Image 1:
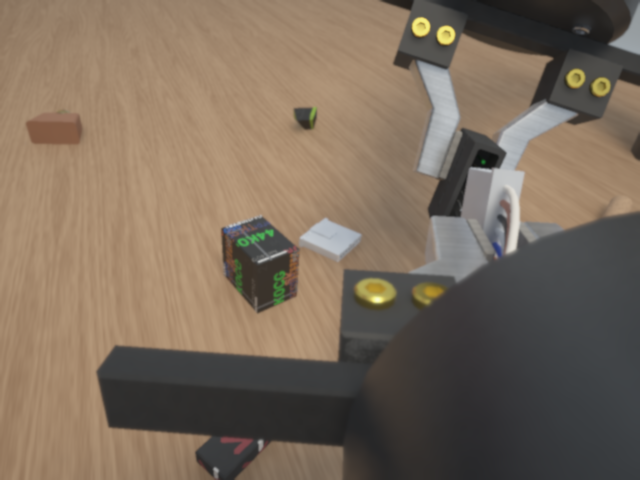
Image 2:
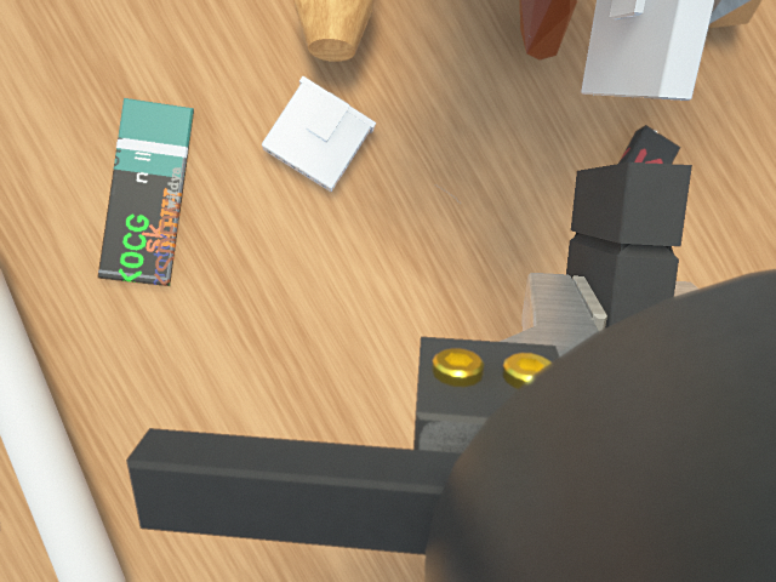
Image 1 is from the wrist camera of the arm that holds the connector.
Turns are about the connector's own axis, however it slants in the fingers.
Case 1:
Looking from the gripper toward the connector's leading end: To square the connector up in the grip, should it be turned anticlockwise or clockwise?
Anticlockwise
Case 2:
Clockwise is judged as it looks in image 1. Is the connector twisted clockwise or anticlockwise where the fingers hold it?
Clockwise
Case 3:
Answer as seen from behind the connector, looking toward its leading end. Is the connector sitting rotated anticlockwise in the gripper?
No
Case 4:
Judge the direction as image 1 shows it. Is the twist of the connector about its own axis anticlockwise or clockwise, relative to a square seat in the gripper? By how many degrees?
3 degrees clockwise
